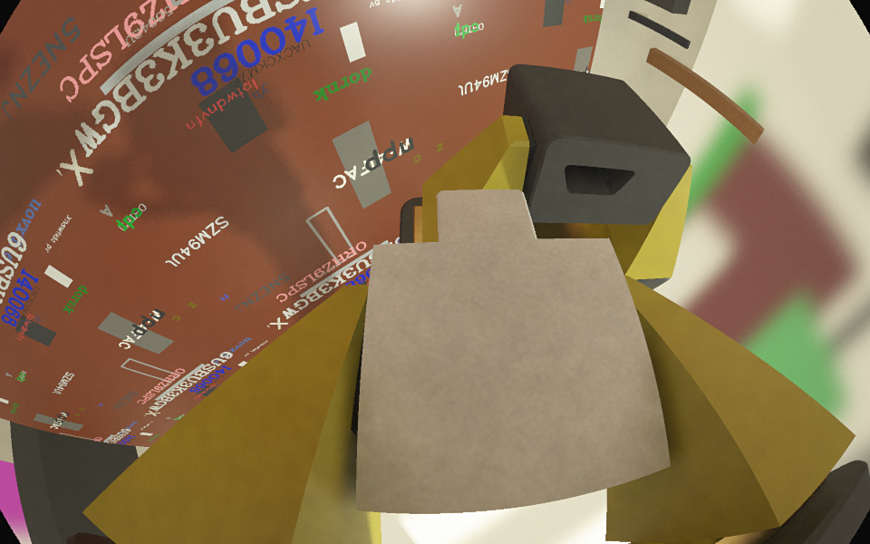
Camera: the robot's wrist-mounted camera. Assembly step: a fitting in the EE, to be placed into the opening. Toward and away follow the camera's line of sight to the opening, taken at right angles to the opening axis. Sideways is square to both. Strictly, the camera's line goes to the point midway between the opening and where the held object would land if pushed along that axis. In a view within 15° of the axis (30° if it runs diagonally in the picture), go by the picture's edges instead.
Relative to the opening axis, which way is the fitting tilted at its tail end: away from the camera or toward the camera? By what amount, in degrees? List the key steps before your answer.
If it were straight, the fitting would be seen about 47° from end-on
It's seen about 45° from end-on
Its tail end leans 47 - 45 = 2° toward the camera, so its tip points away from the camera
Answer: Toward, 2°

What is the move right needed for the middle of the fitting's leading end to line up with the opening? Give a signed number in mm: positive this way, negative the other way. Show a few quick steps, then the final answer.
Tip at [479, 202], opening at [597, 181]
Gap along the axis ≈ 3.1 mm
Pushed straight in, it lands at [477, 193]
Its miss has a component of 118.1 px left
Scale that way ≈ 4.21 px/mm
Offset = 118.1 / 4.21 = 28.1 mm
Answer: 28.1

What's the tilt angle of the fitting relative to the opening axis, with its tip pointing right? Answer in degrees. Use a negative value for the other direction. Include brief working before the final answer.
Tip at [479, 202]
50 mm back along its center line: [509, 448]
If it were straight, that would be at [503, 448]
The difference has a component of 7.6 px right
At about 6.25 px/mm, that's 7.6 / 6.25 = 1.2 mm
Its tail end leans asin(1.2 / 50) = 1° that way, so its tip points left
Answer: -1

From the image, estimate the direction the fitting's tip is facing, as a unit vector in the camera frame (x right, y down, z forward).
[-0.02, -0.84, 0.54]

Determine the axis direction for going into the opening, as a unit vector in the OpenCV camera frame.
[-0.02, -0.86, 0.51]

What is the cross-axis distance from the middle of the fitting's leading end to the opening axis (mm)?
29.3 mm
